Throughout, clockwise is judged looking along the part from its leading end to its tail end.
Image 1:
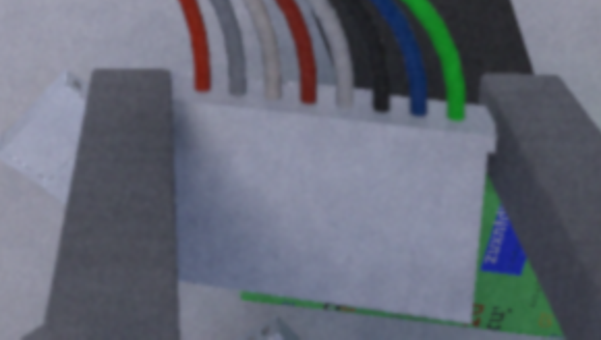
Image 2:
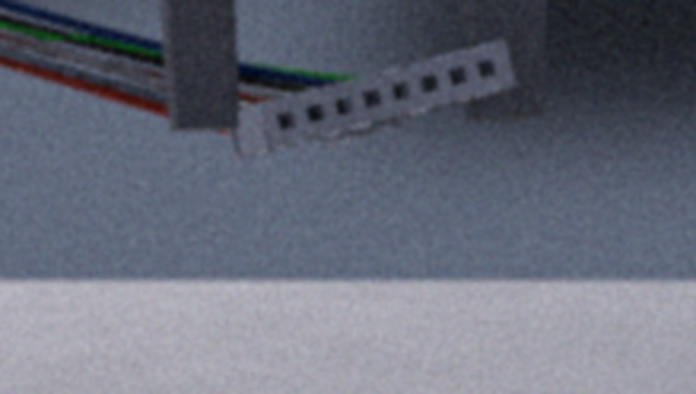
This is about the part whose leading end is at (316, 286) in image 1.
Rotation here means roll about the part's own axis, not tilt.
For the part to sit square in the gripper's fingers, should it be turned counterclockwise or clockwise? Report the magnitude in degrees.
12 degrees clockwise
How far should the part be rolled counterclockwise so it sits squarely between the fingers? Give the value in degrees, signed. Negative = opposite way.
-12
